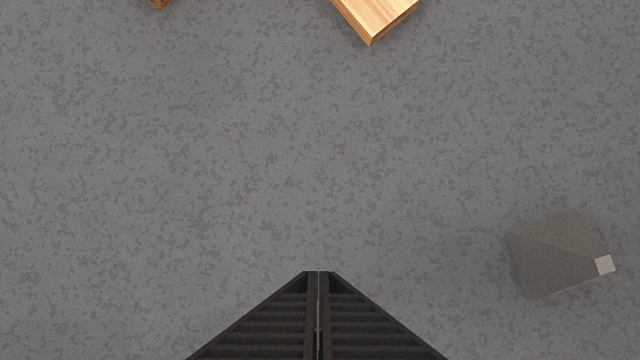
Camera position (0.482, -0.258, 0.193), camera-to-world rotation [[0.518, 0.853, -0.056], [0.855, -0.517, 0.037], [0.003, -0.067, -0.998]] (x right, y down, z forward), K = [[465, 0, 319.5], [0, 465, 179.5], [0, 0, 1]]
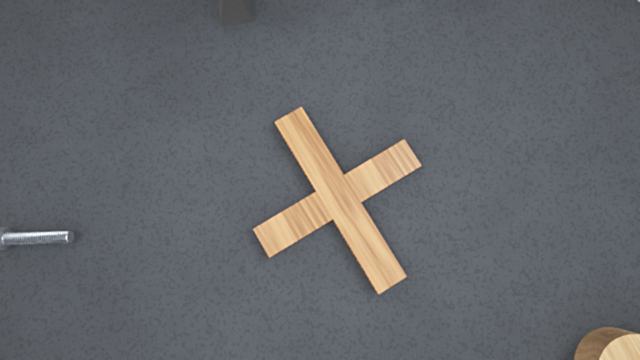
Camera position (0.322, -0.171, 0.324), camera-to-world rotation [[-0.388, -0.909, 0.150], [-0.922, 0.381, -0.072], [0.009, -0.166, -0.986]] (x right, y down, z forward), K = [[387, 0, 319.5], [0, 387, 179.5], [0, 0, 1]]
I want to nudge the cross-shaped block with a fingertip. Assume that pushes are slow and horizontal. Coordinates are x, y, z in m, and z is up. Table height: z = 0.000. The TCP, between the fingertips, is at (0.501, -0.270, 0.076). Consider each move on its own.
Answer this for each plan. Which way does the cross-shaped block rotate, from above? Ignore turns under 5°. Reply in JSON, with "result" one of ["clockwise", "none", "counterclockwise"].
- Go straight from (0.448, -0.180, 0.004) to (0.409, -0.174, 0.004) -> {"result": "counterclockwise"}
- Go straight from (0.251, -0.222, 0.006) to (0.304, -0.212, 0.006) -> {"result": "none"}
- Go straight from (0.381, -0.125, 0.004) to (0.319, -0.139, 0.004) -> {"result": "counterclockwise"}
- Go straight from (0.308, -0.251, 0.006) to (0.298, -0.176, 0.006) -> {"result": "clockwise"}
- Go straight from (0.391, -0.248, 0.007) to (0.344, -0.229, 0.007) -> {"result": "clockwise"}
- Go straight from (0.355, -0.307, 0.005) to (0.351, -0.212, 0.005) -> {"result": "none"}
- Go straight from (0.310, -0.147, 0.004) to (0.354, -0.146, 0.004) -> {"result": "clockwise"}
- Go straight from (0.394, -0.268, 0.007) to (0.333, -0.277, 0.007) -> {"result": "clockwise"}
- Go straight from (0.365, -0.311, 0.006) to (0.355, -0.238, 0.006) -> {"result": "none"}
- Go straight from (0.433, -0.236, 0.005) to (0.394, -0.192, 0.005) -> {"result": "counterclockwise"}
